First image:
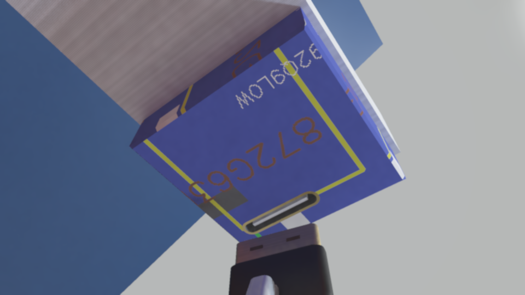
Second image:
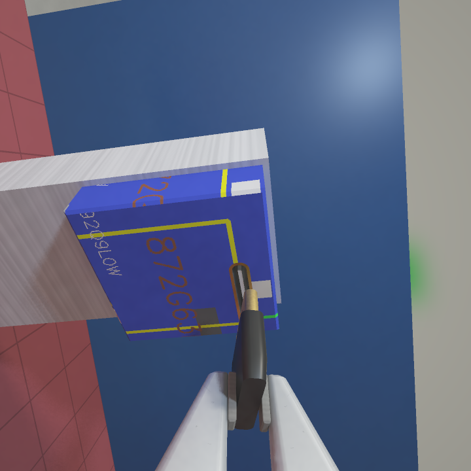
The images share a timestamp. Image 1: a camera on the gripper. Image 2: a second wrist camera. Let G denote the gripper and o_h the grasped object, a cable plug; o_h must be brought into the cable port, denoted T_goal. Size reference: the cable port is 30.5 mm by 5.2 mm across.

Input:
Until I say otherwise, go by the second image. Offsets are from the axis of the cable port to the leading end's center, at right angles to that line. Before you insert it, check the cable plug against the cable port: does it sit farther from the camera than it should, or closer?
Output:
Farther

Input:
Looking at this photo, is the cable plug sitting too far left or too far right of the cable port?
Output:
It's sitting too far right.

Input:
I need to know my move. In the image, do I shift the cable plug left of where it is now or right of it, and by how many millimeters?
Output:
Left of it, 0.7 mm

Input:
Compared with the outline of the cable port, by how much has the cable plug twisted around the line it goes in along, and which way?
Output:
Clockwise, 14°.

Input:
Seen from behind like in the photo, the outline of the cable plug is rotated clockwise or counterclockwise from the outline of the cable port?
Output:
clockwise
